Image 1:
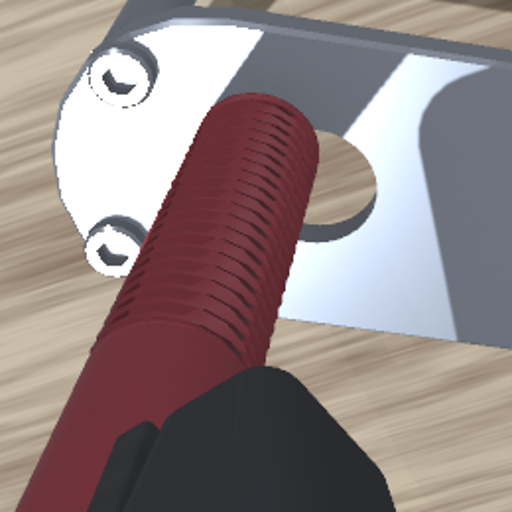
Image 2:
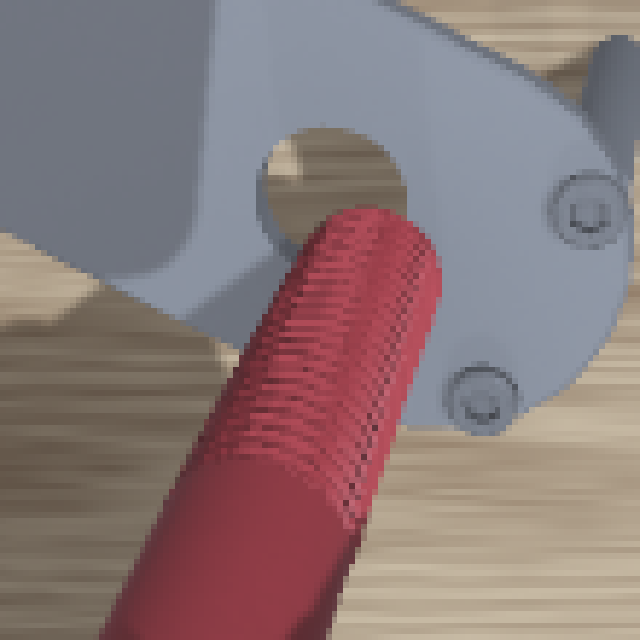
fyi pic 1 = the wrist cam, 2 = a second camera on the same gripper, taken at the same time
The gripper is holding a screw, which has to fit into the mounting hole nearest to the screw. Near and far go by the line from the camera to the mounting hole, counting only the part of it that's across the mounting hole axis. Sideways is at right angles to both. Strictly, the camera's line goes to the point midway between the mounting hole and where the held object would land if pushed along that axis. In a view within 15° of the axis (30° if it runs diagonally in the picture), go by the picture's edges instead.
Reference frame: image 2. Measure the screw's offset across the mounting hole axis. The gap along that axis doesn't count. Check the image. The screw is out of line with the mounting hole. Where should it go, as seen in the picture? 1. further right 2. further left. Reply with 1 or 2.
2
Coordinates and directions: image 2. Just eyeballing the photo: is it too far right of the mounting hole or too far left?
It's too far right.
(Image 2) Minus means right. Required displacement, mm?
4.7 mm
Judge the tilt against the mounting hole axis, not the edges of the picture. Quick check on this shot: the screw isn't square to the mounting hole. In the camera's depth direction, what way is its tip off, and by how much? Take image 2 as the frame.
Toward the camera, 1.8°
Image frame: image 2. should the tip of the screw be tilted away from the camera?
yes
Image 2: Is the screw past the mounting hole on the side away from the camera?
Yes
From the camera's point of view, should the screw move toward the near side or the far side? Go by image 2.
Toward the near side.
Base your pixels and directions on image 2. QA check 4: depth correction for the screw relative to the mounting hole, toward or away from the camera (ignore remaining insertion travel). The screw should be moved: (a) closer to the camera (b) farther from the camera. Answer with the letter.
a
